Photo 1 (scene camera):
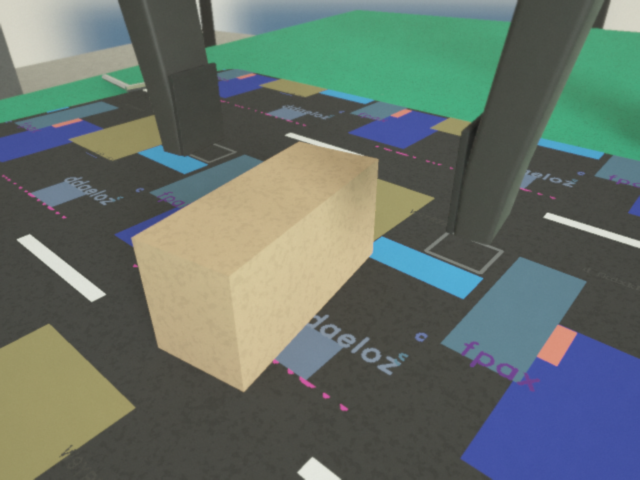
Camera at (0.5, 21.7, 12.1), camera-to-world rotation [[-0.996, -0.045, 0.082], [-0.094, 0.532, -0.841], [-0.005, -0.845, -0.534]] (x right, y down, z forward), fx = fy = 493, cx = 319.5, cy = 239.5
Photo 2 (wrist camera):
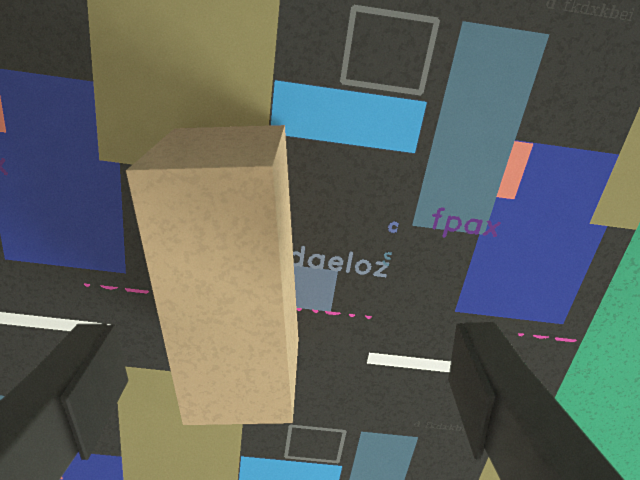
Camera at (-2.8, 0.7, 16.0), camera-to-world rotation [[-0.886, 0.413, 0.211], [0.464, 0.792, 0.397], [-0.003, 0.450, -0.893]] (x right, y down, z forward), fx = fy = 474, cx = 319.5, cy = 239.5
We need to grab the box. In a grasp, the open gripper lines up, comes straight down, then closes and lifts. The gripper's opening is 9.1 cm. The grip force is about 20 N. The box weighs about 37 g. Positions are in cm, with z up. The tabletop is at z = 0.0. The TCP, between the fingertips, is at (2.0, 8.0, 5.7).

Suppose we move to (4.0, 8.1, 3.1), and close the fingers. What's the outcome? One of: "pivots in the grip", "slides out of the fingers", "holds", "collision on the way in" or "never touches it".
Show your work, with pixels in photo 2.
Open fingertips: (105, 327) and (377, 326)
Their height above the table: 3.1 cm
Way in: clear.
The fingers overlap it by 1.3 cm from their tips.
Width at the pads: 3.7 cm
Once gripped, the pads press on it head-on.
Weight: about 37 g
Center of mass: (233, 275), 1.4 cm horizontally from the middle of where it's gripped
The pads can hold that.
Answer: holds

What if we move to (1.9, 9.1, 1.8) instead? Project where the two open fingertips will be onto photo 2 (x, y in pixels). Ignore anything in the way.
(187, 301) and (440, 300)

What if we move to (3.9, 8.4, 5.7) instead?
(81, 386) and (396, 386)
